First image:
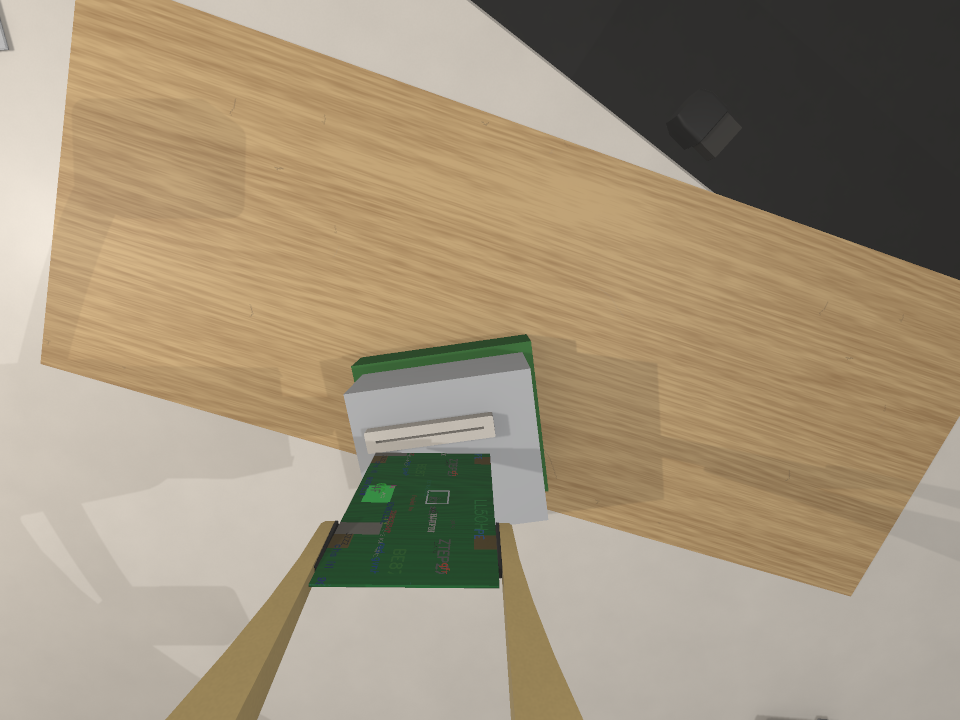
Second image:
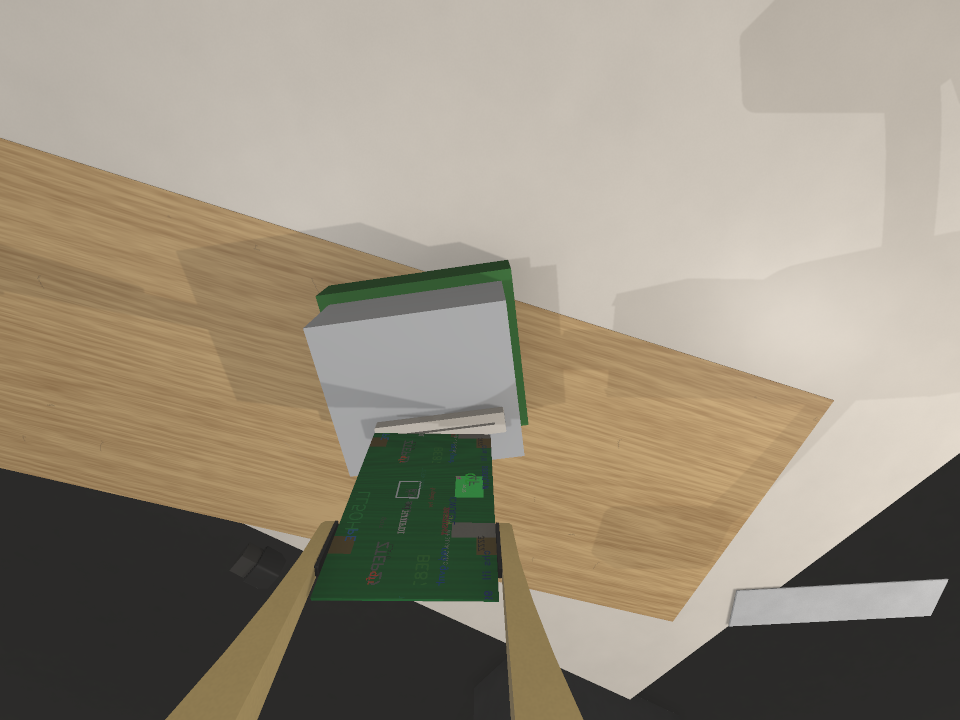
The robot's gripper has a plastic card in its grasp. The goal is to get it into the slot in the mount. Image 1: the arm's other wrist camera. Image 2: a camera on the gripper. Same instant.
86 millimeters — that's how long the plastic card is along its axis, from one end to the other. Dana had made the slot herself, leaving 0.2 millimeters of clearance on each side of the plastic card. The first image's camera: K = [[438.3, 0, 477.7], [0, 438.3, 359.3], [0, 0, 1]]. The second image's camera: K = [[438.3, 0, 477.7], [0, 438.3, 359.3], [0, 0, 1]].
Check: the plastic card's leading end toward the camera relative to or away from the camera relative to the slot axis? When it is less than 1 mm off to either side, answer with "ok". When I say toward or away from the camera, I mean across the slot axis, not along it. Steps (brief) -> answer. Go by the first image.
The first image: leading end at (433, 453), slot at (429, 435)
The second image: leading end at (432, 434), slot at (440, 430)
Let g be the gap along the axis, d the offset away from the first image's camera, and s the offset to the right in the first image
s ≈ 3.7 mm
In the first image it looks 8.1 mm out along the axis: 0.4 g + 0.92 d - 0.02 s = 8.1
In the second image it looks 2.3 mm out along the axis: 0.54 g - 0.84 d - 0.07 s = 2.3
Solving: g = 11.1 mm, d = 4.1 mm
Answer: away
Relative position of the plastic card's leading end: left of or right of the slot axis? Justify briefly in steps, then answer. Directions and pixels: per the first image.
Leading end at (433, 453), slot at (429, 435)
Gap along the axis ≈ 11.0 mm
Pushed straight in, it lands at (435, 444)
Its miss has a component of 7.4 px right
Scale that way ≈ 2.02 px/mm
Offset = 7.4 / 2.02 = 3.7 mm
Answer: right
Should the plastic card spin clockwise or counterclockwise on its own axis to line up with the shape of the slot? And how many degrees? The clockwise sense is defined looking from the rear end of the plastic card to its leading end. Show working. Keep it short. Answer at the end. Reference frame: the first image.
Across its leading end, its midline runs from (378, 453) to (487, 454)
Matched to the slot, that would run from (379, 460) to (486, 446)
So it's rolled about 9° clockwise
Answer: counterclockwise, 9 degrees
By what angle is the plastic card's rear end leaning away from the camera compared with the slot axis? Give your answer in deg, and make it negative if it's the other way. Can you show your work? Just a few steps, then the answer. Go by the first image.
If it were straight, the plastic card would be seen about 26° from end-on
It's seen about 26° from end-on
Its rear end leans 26 - 26 = 0°
Answer: 0
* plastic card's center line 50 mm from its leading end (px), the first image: (419, 514)
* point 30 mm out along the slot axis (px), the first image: (422, 462)
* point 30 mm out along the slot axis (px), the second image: (435, 468)
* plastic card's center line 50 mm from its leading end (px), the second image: (419, 510)
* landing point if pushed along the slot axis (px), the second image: (434, 421)
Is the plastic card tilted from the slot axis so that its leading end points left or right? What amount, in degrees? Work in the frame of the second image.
0 degrees
